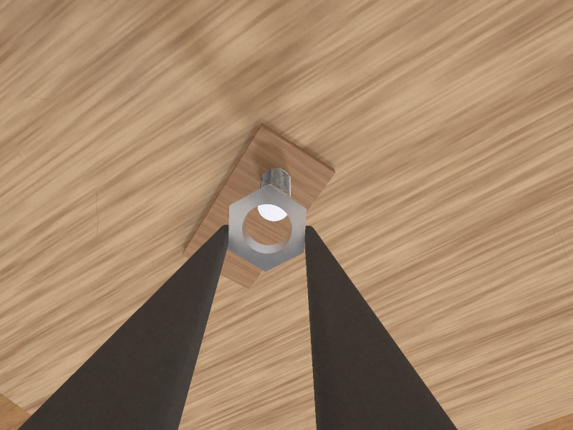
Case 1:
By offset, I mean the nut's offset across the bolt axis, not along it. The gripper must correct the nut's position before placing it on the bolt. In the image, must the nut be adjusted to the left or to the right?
To the right

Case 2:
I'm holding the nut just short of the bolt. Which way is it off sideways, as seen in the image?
Left.

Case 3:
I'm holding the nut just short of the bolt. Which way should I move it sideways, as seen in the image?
Right.

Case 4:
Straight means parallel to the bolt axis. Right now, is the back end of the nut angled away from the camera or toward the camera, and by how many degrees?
Toward the camera, 19 degrees

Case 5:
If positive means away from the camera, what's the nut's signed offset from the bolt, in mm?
-7.3 mm

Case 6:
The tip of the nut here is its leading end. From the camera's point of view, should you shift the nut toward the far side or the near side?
The far side

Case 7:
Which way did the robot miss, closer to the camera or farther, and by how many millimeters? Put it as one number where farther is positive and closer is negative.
-7.3 mm
